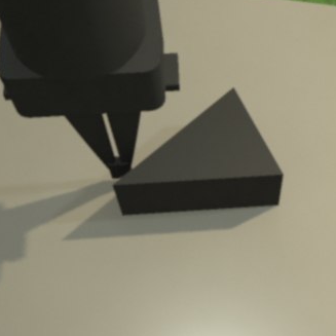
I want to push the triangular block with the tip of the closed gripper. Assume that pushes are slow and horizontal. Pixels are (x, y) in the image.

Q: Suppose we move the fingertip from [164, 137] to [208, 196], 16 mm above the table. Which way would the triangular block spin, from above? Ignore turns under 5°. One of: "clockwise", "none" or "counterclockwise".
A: counterclockwise
